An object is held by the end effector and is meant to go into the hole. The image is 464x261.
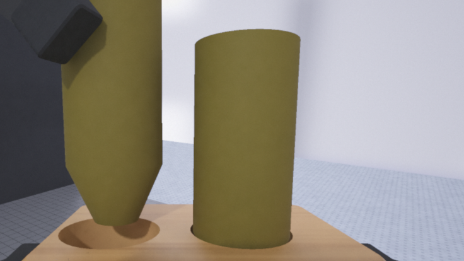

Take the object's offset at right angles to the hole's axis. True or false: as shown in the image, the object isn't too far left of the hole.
True
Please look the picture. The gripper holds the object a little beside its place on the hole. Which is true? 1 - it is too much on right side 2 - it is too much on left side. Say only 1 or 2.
1
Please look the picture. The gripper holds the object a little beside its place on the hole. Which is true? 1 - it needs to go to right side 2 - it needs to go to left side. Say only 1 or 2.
2
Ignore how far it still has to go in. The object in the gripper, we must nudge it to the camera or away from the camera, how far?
To the camera, 1.8 mm.
